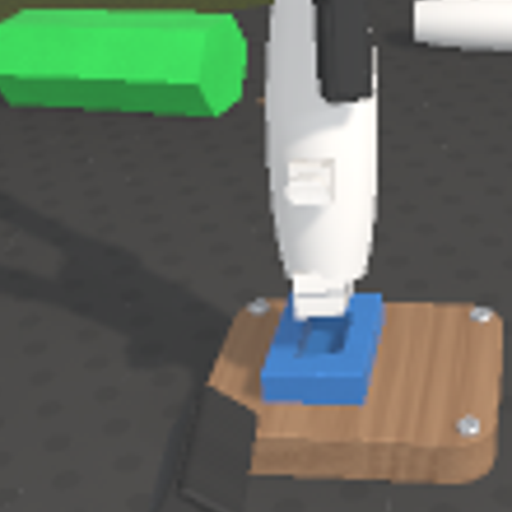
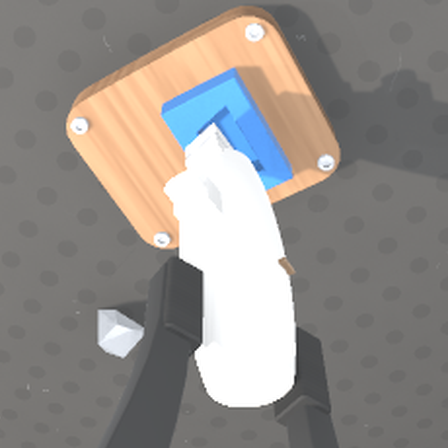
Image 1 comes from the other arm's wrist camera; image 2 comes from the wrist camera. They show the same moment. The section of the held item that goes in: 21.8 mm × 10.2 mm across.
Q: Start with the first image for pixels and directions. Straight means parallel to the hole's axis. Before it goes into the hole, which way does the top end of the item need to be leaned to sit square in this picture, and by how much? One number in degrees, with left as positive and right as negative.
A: 2.6°
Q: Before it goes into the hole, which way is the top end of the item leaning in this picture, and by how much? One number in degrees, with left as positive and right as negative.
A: -2.6°
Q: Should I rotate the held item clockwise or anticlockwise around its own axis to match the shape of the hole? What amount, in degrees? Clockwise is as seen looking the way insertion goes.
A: 1.2° clockwise
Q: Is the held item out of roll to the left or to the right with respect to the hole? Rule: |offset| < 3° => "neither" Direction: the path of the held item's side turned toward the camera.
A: neither
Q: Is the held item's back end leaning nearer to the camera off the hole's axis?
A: No
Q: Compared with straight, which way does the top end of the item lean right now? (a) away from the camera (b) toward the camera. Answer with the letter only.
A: a
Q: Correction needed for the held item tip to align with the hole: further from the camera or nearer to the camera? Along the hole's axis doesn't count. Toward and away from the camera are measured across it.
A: Further
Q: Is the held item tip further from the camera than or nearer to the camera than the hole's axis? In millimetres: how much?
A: 3.3 mm nearer
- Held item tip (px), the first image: [326, 302]
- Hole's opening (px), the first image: [324, 330]
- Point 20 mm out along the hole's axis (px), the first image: [317, 253]
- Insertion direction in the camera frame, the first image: [0.02, 0.74, 0.67]
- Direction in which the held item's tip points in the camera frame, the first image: [0.00, 0.86, 0.51]
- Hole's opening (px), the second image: [228, 147]
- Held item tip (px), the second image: [217, 158]
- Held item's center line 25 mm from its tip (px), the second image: [227, 224]
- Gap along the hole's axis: 9.5 mm
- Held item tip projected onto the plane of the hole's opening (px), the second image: [217, 141]
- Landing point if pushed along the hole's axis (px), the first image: [329, 338]
